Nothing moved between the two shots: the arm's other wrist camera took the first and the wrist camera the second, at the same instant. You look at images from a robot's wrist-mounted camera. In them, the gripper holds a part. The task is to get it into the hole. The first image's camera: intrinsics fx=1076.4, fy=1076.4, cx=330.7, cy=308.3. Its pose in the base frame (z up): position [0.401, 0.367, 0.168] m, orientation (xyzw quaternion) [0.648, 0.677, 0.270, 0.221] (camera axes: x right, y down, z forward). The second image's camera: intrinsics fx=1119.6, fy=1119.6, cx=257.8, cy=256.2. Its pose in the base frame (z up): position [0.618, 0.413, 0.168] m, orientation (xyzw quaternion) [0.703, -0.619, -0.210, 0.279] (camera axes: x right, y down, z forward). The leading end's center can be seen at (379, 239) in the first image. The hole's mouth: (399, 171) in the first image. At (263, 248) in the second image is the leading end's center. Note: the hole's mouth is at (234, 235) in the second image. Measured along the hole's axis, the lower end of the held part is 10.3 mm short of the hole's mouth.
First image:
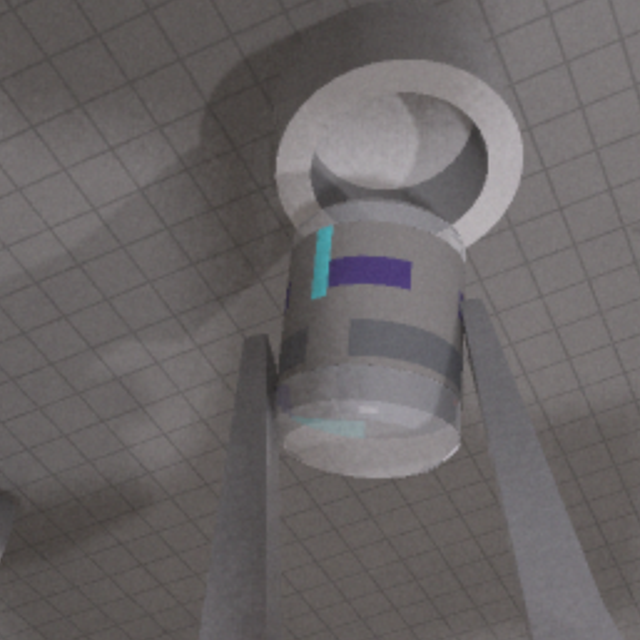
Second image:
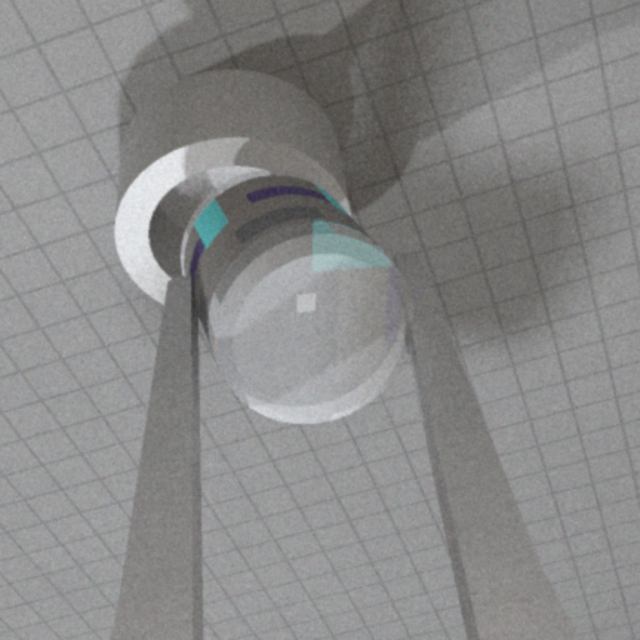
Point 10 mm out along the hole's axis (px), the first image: (405, 207)
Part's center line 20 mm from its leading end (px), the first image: (371, 351)
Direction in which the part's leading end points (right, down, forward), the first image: [0.08, -0.88, 0.47]
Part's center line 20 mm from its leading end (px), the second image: (292, 294)
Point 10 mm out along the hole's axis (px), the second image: (236, 274)
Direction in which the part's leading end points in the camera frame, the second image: [-0.20, -0.33, 0.92]
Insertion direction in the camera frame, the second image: [-0.05, -0.65, 0.76]
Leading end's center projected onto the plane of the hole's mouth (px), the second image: (260, 209)
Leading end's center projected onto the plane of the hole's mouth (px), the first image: (374, 202)
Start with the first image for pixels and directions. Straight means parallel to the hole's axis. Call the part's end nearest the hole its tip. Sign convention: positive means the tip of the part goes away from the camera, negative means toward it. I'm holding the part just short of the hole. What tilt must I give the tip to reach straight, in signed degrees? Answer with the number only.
20
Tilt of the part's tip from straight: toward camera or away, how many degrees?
Toward, 20°
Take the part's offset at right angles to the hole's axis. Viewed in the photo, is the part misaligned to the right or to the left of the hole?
Left
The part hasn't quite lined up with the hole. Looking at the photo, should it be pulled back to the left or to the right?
It should be pulled back to the right.
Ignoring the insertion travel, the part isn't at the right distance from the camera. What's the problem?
It's too far from the camera.
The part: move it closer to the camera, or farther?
Closer
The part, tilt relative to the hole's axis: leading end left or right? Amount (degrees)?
11° right
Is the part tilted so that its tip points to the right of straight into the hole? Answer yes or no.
yes
